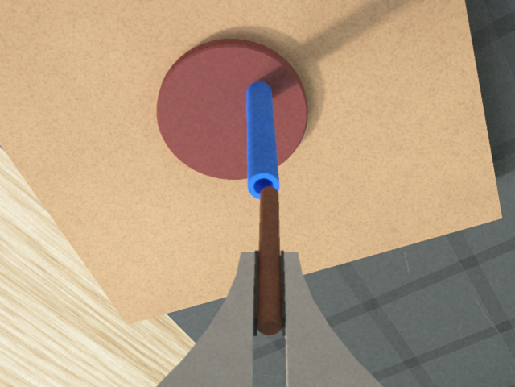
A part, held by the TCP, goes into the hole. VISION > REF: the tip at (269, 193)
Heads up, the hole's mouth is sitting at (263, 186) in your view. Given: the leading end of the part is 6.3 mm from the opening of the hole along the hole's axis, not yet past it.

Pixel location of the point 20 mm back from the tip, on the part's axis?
(269, 246)
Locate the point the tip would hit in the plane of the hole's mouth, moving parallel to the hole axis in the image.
(268, 178)
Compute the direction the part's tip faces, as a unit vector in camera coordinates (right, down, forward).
[0.00, -0.56, 0.83]
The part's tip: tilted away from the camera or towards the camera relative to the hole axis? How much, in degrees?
1 degree away
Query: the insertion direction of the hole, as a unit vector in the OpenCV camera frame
[-0.03, -0.57, 0.82]
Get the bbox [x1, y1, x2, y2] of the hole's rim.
[253, 178, 273, 195]
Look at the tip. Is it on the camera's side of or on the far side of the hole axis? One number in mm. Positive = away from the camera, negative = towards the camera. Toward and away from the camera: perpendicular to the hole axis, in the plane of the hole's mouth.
-2.3
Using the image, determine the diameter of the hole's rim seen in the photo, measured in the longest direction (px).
20
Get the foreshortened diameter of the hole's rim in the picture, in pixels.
17
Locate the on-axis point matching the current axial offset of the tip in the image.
(264, 201)
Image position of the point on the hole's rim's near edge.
(263, 178)
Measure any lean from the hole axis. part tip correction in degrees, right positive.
-2
